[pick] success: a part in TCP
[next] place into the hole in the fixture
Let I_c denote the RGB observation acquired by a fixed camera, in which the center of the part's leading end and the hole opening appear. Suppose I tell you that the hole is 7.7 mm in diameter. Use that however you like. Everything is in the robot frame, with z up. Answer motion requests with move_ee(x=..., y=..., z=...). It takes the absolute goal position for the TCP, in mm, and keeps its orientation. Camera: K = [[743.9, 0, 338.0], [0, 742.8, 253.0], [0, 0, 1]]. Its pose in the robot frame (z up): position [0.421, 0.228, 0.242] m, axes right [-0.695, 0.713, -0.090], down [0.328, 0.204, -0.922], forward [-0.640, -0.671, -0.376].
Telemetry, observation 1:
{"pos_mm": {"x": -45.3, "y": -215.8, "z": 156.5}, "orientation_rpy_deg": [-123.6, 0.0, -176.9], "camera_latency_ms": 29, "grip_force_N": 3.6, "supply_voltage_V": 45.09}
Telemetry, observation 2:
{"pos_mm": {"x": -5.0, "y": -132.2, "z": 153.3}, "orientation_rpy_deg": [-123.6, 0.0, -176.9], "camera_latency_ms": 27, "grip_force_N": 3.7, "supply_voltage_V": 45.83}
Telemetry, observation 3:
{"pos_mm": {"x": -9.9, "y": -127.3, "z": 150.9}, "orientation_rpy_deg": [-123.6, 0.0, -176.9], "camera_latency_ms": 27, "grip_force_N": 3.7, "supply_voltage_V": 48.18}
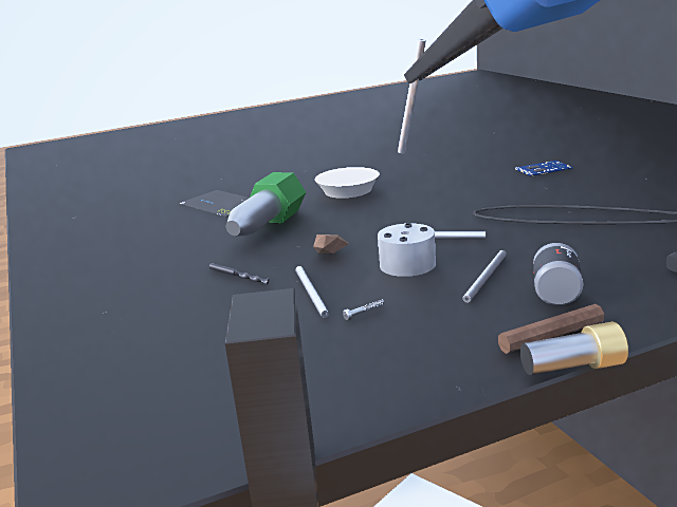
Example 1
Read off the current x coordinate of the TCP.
-9.9
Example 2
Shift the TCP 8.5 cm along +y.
move_ee(x=-9.9, y=-42.3, z=150.9)
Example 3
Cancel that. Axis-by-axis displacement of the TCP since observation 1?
{"x": 35.4, "y": 88.5, "z": -5.6}
